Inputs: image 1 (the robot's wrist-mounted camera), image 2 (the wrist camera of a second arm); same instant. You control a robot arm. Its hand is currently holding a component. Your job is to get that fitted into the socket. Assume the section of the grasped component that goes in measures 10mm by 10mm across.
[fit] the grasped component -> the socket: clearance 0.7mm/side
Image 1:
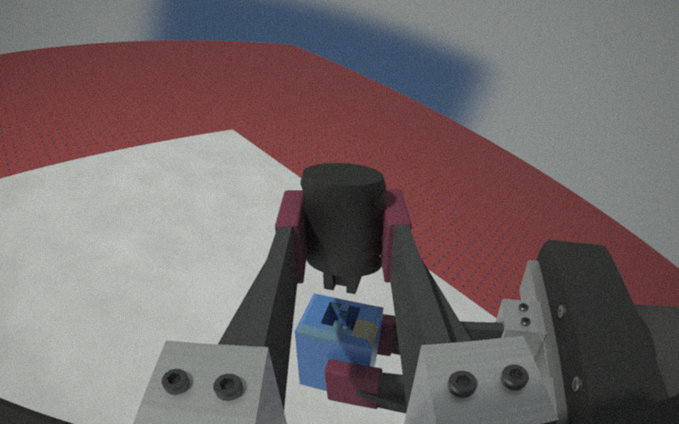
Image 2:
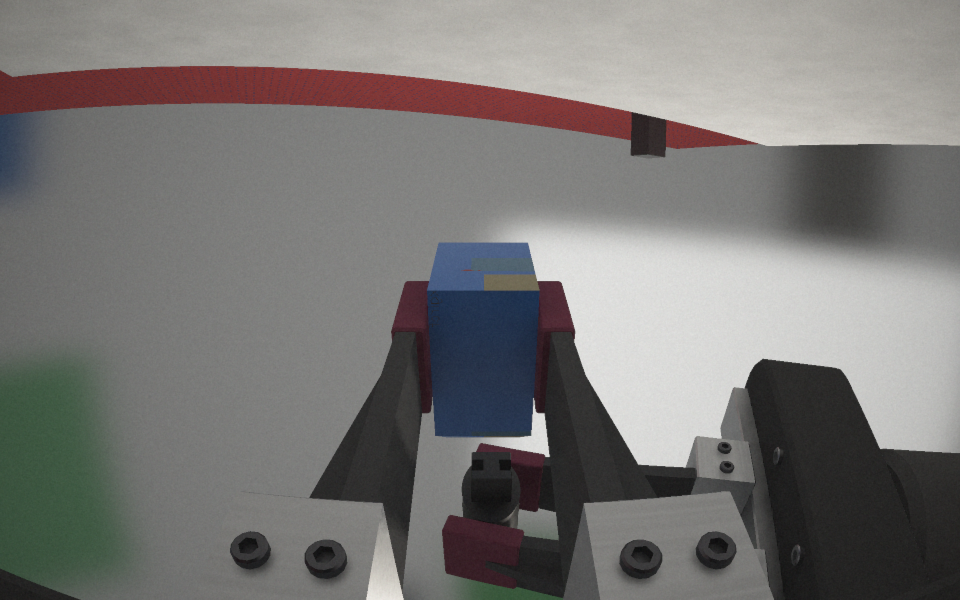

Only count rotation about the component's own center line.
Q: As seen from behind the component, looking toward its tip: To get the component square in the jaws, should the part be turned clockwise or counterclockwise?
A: counterclockwise

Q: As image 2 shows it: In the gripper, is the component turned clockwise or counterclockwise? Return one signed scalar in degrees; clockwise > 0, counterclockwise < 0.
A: -15

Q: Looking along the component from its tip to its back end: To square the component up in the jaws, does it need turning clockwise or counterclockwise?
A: clockwise

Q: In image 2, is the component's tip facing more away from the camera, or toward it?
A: toward

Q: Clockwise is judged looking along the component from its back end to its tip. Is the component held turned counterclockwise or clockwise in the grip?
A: clockwise
